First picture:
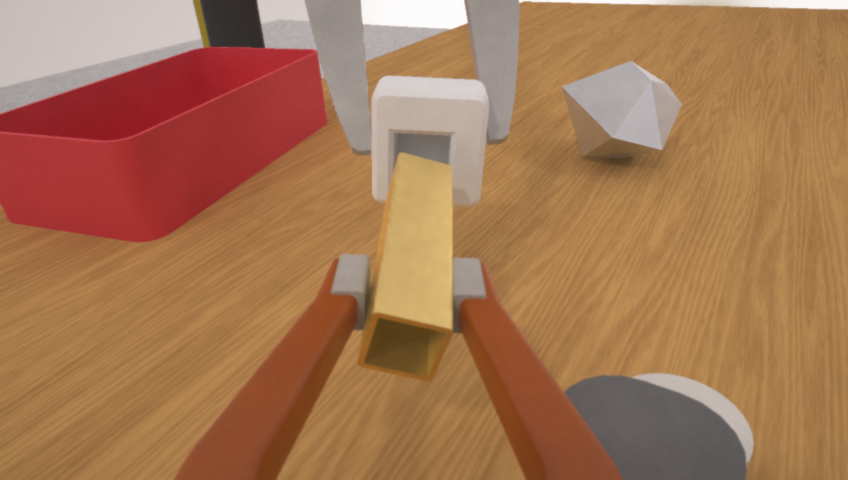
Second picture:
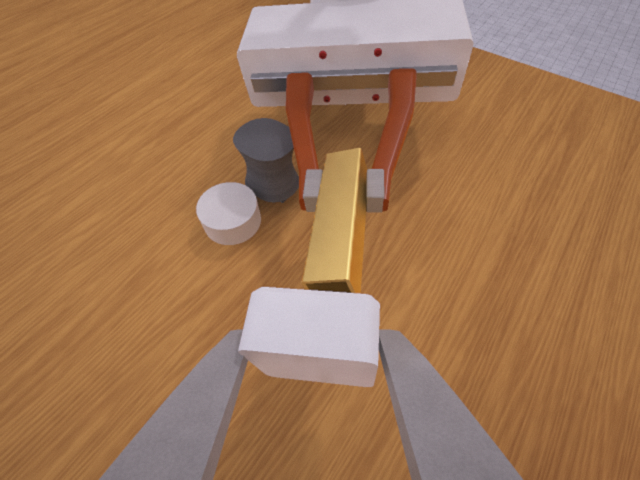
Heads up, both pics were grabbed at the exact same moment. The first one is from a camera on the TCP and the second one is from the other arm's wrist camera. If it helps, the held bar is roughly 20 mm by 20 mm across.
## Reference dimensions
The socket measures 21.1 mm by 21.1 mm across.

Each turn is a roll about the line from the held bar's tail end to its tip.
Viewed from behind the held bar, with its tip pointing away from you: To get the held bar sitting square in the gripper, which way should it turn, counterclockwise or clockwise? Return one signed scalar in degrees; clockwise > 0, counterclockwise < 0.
-13.3
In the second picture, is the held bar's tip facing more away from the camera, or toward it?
toward
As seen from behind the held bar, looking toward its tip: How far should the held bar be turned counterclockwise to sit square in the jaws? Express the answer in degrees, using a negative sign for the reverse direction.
13.3
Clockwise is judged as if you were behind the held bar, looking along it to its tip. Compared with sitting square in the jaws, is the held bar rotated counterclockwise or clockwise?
clockwise
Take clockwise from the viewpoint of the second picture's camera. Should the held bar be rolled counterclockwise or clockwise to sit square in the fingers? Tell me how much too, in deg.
13.3 deg clockwise
